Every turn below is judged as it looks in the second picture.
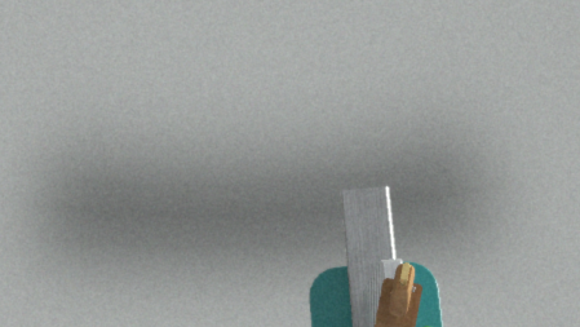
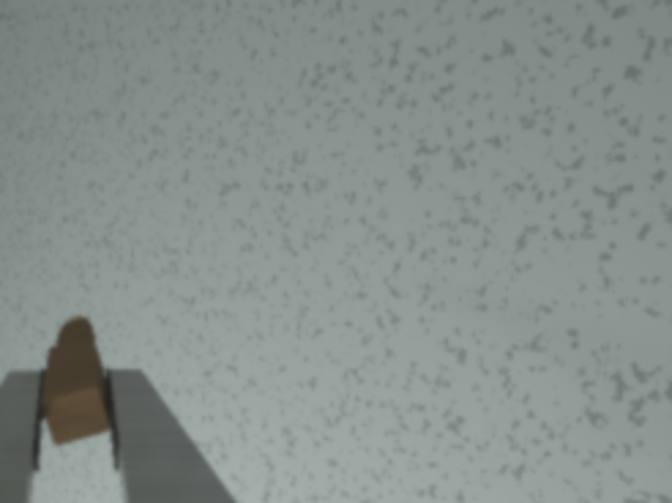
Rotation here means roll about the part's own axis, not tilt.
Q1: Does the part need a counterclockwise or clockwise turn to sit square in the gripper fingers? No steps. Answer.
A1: clockwise

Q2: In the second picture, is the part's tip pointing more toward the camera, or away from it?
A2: away
